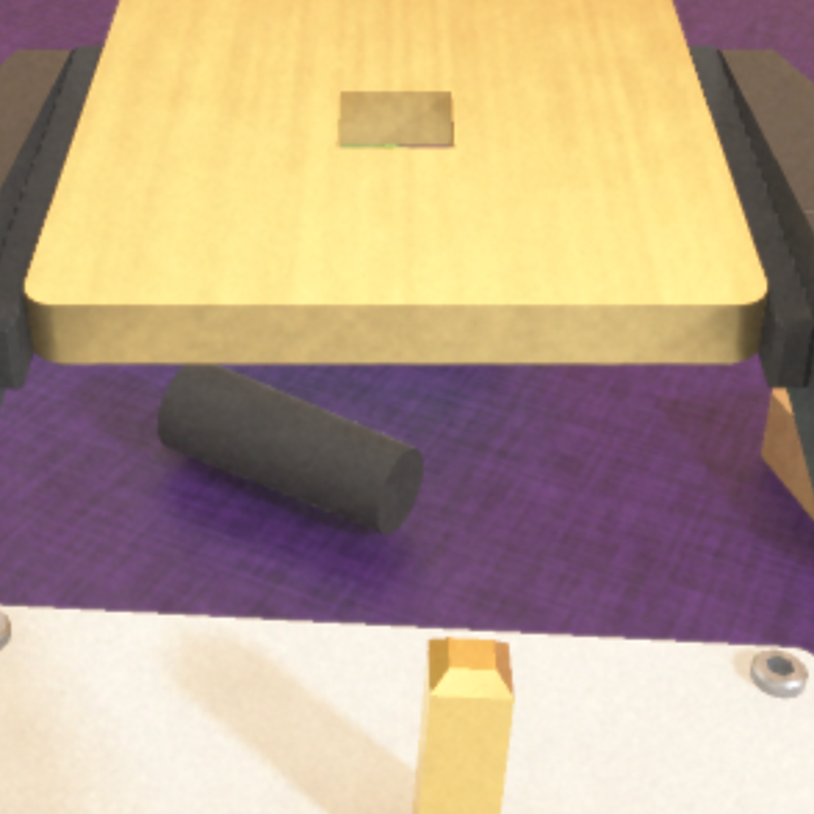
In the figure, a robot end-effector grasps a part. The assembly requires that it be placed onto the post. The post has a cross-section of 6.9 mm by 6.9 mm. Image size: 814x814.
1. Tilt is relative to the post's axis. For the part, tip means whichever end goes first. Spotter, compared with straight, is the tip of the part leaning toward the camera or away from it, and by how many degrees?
Away from the camera, 8°
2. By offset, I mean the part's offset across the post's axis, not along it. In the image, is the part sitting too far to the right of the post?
No
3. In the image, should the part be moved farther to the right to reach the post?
Yes
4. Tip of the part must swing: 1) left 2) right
1
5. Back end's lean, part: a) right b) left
b
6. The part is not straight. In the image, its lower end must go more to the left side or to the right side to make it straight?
left
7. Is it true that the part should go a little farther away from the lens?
Yes
